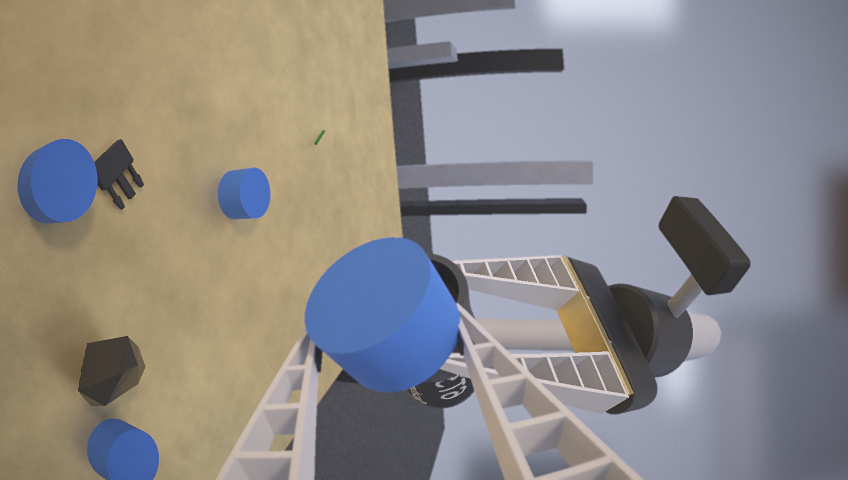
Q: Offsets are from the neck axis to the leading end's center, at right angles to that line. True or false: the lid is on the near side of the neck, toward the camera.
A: True
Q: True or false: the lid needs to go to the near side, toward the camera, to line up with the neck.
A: False
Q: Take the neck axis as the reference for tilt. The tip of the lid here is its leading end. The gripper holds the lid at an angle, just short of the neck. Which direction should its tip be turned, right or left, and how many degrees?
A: Left, 12 degrees
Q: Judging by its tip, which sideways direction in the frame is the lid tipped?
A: Right
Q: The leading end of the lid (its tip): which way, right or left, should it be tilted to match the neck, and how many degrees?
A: Left, 12°
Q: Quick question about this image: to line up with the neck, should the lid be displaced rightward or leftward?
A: It should be displaced rightward.
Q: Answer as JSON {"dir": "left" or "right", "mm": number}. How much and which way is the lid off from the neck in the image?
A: {"dir": "left", "mm": 11.5}
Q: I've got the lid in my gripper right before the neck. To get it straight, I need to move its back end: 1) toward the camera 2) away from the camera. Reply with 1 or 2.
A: 1
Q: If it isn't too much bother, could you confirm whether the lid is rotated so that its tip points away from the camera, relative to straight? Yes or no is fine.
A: No
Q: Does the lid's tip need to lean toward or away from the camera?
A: It needs to lean away from the camera.
